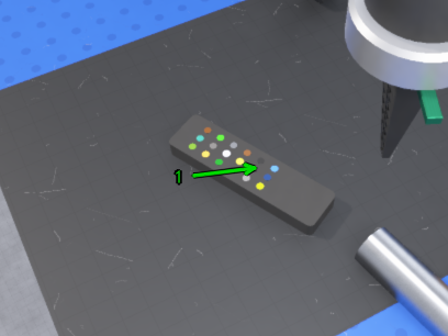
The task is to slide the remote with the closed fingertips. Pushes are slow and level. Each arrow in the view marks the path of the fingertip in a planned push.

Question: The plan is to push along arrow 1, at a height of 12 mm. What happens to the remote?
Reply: It slides, and turns clockwise by about 15° (seen from above).
